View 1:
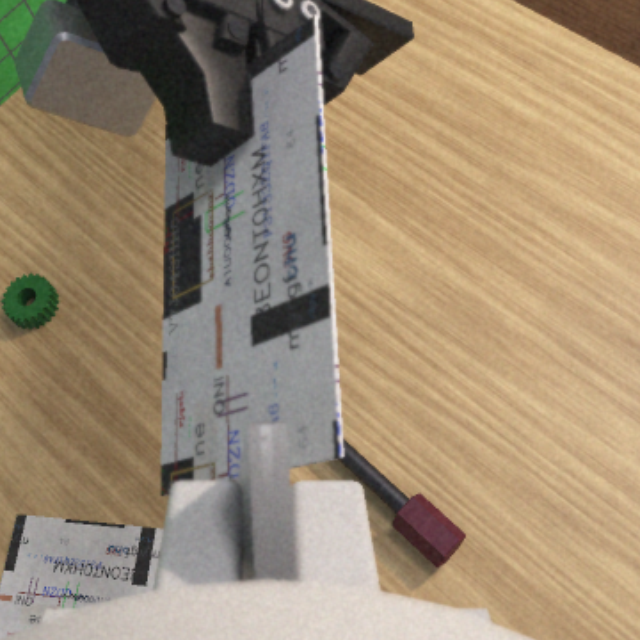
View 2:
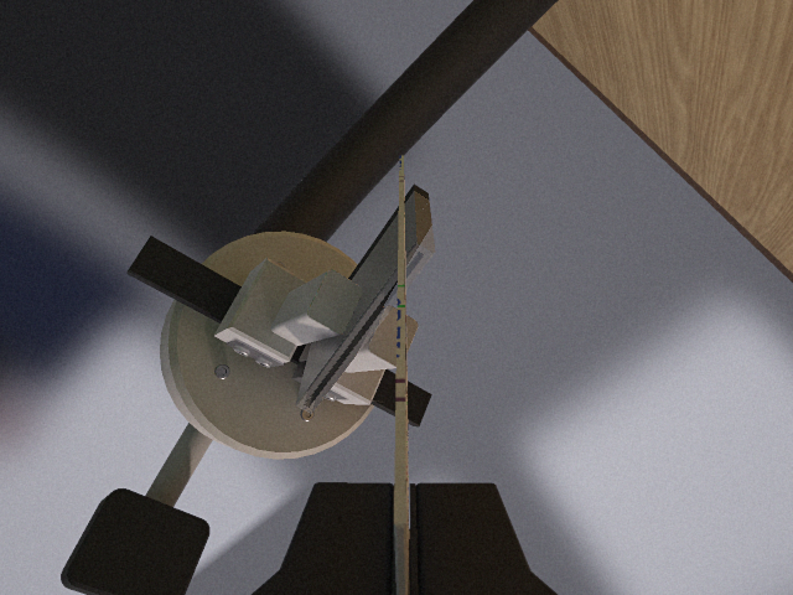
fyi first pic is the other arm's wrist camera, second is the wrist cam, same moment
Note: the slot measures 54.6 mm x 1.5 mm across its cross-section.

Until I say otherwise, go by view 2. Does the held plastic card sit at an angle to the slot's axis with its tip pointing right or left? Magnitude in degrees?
0.3° left
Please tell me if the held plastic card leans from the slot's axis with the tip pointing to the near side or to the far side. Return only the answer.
near side
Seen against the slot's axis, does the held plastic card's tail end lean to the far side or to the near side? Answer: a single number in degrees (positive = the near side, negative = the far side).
-2.4
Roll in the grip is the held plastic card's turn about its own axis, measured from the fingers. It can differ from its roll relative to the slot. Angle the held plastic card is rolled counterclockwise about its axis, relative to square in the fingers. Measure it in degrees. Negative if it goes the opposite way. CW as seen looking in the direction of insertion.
0.8
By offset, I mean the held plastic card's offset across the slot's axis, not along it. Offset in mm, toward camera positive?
19.7 mm
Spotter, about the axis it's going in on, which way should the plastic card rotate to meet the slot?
Clockwise
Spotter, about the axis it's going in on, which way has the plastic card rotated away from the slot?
Counterclockwise
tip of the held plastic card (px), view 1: (242, 479)
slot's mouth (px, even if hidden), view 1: (255, 462)
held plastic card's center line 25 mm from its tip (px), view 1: (239, 346)
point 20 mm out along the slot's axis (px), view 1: (249, 344)
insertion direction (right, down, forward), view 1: [0.06, 0.91, -0.41]
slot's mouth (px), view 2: (359, 336)
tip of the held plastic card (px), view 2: (403, 270)
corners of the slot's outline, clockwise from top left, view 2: (416, 254), (422, 257), (310, 405), (305, 403)
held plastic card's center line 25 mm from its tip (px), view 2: (404, 334)
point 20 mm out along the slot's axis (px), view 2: (352, 386)
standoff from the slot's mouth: 1.3 mm
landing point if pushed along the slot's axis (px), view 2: (403, 268)
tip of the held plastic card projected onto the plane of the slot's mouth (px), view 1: (242, 486)
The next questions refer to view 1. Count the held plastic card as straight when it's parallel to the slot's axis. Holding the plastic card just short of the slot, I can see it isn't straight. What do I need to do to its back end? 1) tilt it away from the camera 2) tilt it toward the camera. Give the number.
1
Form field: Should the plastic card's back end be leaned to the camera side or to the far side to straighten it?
The back end should be leaned 1.9° to the far side.
